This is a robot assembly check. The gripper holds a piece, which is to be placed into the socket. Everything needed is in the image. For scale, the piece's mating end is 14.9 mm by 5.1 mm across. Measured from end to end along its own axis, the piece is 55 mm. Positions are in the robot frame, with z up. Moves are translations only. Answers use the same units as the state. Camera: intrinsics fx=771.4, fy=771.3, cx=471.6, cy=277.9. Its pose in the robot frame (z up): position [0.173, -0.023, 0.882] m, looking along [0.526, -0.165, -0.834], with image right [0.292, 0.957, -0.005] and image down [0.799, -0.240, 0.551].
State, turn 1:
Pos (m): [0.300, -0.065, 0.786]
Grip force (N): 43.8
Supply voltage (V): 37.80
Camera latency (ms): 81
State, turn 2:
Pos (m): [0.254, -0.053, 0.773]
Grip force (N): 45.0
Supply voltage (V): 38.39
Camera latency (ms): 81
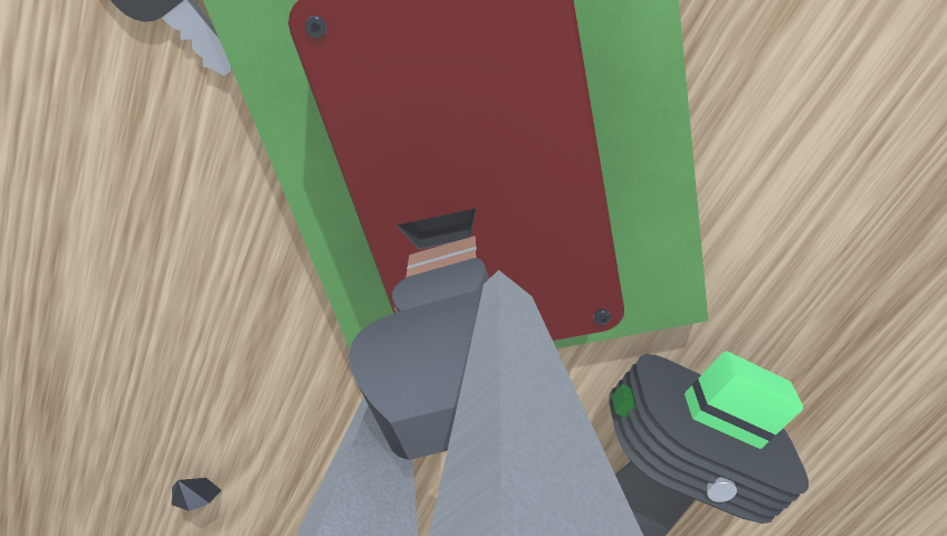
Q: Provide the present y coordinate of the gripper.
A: -0.053 m

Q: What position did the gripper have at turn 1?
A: [0.300, -0.065, 0.786]

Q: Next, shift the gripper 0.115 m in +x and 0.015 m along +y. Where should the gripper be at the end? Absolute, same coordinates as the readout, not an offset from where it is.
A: [0.369, -0.038, 0.773]
